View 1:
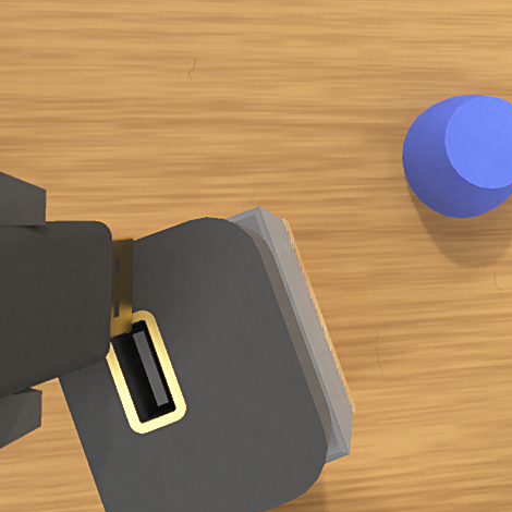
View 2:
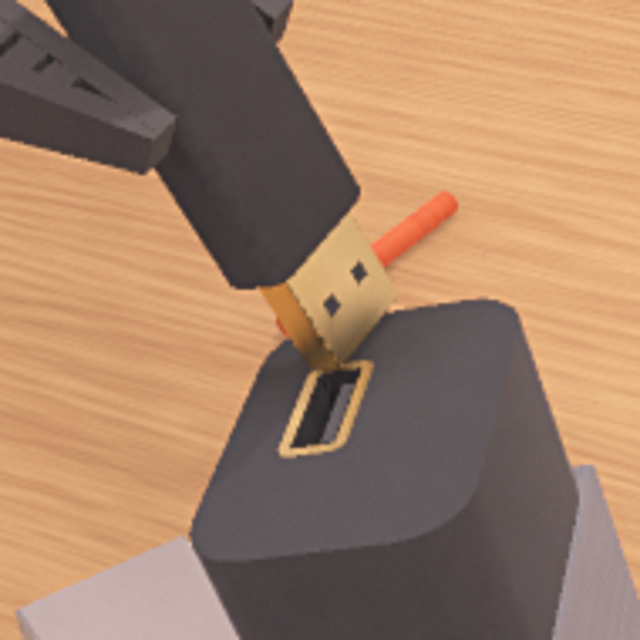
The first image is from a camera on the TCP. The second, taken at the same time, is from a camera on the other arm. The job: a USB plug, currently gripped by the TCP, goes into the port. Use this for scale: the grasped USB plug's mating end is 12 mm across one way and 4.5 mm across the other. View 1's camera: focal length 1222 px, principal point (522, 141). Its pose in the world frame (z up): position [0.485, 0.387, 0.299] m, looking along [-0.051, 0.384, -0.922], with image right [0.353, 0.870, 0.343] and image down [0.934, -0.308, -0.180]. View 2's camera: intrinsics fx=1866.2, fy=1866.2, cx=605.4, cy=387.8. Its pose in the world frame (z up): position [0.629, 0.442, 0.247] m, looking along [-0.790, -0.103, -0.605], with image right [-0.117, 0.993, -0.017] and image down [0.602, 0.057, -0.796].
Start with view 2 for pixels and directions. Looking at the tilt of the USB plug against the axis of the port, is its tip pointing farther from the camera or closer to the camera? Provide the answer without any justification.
closer
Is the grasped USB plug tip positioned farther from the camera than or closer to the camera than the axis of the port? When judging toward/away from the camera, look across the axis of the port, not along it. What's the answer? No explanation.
farther
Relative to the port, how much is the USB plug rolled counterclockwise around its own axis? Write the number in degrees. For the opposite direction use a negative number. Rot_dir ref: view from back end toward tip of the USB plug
-21
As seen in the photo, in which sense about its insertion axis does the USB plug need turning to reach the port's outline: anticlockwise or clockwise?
anticlockwise
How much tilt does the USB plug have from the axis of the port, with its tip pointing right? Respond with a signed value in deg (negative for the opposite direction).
9
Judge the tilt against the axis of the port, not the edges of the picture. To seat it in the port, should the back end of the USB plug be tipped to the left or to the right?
right
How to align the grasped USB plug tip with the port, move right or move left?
left
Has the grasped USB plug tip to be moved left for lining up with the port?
yes
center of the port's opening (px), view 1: (142, 371)
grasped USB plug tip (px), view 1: (115, 283)
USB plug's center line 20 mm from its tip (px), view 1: (50, 297)
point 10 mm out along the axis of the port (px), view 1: (127, 378)
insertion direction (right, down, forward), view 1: [-0.13, 0.10, 0.99]
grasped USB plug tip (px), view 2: (356, 332)
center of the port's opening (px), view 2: (327, 407)
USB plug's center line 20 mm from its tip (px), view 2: (259, 176)
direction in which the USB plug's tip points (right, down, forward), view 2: [0.41, 0.75, 0.52]
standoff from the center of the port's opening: 0.8 mm
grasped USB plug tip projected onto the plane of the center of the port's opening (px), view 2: (358, 339)
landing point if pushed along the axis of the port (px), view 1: (116, 283)
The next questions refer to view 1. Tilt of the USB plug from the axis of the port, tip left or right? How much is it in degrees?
9° right
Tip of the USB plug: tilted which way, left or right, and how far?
9° to the right
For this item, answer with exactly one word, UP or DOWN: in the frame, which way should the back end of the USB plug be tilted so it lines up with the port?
UP
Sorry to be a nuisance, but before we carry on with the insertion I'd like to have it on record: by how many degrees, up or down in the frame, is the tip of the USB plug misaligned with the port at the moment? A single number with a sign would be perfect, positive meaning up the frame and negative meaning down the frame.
+3°
